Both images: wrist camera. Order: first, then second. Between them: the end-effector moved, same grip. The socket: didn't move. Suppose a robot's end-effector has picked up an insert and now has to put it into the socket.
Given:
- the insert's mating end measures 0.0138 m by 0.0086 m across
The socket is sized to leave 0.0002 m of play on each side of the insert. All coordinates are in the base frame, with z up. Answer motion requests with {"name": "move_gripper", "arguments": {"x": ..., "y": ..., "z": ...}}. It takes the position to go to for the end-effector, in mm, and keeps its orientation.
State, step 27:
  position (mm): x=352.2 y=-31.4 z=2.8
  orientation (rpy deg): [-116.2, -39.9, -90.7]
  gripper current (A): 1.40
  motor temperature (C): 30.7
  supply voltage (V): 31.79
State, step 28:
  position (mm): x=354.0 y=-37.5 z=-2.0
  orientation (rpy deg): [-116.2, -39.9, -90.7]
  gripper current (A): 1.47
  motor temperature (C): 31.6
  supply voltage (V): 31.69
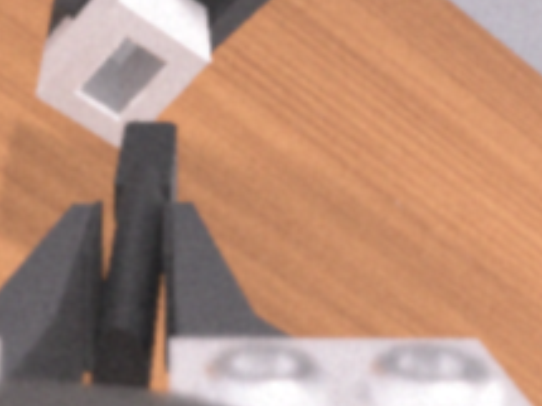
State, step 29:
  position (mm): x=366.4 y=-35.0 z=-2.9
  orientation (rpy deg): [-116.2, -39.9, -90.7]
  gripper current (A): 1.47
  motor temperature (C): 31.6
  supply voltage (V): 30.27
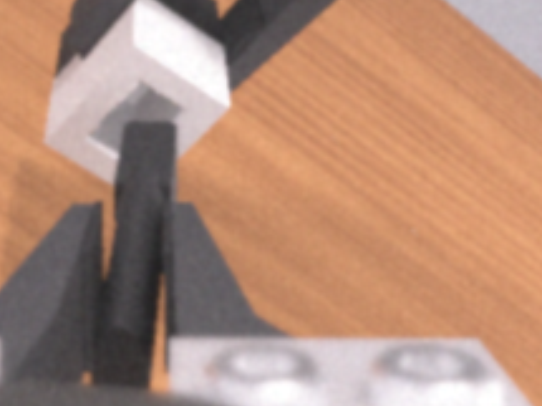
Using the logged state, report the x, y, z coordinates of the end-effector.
x=366.4 y=-35.0 z=-2.9
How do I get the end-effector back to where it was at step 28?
{"name": "move_gripper", "arguments": {"x": 354.0, "y": -37.5, "z": -2.0}}
